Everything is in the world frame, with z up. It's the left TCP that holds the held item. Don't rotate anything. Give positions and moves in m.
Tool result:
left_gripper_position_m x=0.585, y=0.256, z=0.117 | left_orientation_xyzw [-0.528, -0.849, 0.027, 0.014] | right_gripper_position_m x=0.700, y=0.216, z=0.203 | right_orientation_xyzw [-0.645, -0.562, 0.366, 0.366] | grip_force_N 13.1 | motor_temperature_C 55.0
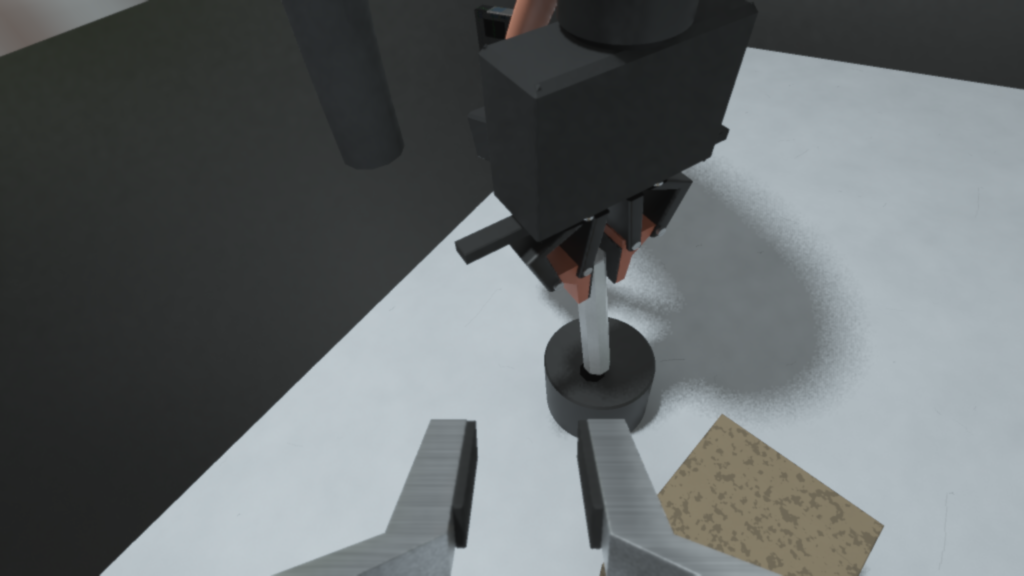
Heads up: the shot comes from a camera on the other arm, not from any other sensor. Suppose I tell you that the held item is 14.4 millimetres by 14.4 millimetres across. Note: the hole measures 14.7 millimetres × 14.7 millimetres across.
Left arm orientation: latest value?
[-0.528, -0.849, 0.027, 0.014]
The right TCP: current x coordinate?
0.700
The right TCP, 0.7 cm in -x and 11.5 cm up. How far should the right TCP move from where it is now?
x=-0.007, y=0.000, z=0.115
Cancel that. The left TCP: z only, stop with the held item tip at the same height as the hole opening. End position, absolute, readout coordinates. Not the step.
x=0.585, y=0.256, z=0.114
